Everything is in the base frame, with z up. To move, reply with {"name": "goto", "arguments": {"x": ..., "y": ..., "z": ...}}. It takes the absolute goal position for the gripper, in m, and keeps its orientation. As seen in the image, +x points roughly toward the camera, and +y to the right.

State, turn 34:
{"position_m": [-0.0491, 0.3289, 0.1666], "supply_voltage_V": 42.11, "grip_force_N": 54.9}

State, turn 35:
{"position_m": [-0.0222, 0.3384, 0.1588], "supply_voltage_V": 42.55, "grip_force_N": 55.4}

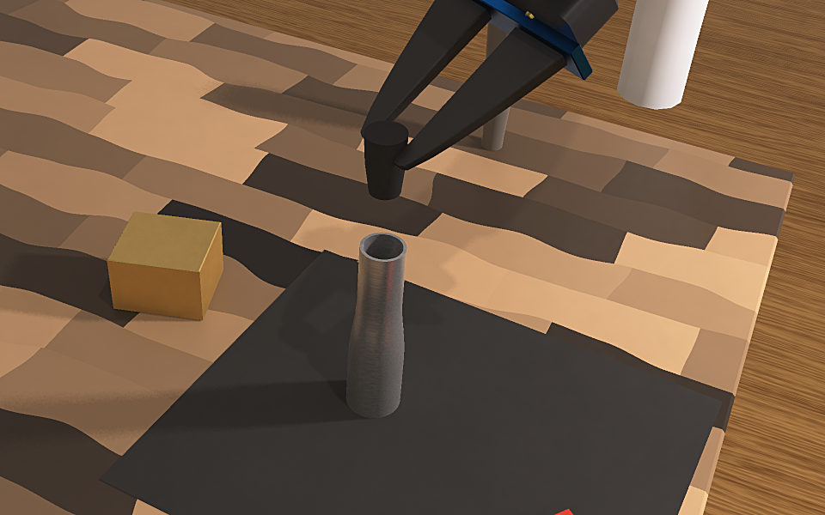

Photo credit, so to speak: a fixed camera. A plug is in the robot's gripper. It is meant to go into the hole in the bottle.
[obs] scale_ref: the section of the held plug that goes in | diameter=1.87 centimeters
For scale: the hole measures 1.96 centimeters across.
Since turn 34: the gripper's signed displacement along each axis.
[0.0269, 0.0095, -0.0078]
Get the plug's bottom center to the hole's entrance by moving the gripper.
{"name": "goto", "arguments": {"x": -0.0231, "y": 0.3394, "z": 0.1253}}
